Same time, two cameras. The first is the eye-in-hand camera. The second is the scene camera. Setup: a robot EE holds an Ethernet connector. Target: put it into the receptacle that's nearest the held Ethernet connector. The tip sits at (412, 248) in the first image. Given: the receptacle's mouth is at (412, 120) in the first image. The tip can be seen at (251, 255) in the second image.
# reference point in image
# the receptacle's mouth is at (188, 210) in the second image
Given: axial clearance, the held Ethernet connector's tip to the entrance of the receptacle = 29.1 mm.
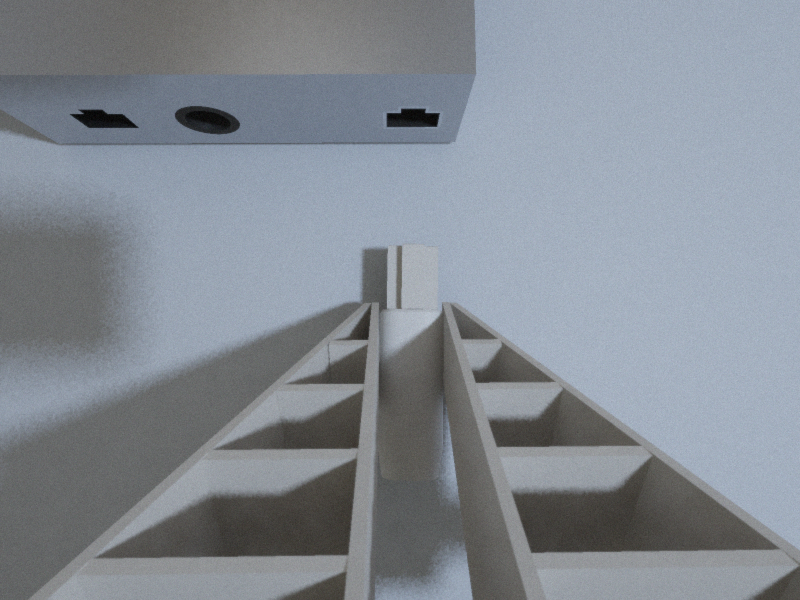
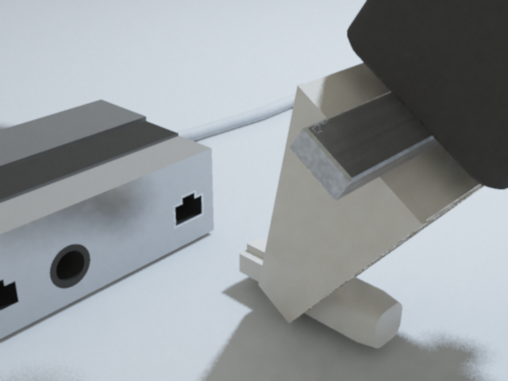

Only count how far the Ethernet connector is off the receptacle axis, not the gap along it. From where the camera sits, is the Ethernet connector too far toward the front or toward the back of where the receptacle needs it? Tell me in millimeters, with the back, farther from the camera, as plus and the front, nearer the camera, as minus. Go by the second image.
+3 mm

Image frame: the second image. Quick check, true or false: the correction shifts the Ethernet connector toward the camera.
True

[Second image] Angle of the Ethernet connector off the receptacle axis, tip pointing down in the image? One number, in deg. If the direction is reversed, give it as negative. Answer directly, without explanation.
-1

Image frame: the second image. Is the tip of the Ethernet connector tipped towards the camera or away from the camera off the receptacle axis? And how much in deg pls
1° away

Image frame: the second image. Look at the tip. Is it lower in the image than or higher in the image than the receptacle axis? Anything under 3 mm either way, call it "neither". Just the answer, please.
Lower

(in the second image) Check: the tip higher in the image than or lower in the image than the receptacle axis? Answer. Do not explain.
Lower
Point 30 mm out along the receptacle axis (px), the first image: (413, 247)
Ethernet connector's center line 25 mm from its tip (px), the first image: (410, 353)
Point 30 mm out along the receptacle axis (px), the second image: (254, 241)
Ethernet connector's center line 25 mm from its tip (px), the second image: (312, 286)
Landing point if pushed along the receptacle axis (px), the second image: (189, 224)
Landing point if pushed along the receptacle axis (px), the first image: (411, 130)

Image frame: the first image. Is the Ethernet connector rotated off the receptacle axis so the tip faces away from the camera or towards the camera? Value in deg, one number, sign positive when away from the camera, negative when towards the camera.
0
